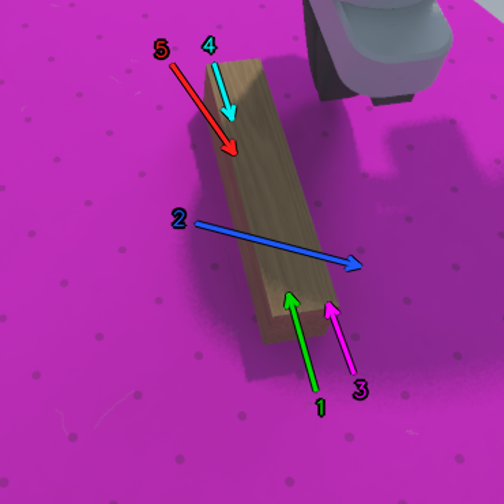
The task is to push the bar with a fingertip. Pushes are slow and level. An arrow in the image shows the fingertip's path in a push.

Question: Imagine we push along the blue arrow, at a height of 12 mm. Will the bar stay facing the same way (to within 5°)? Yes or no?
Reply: No
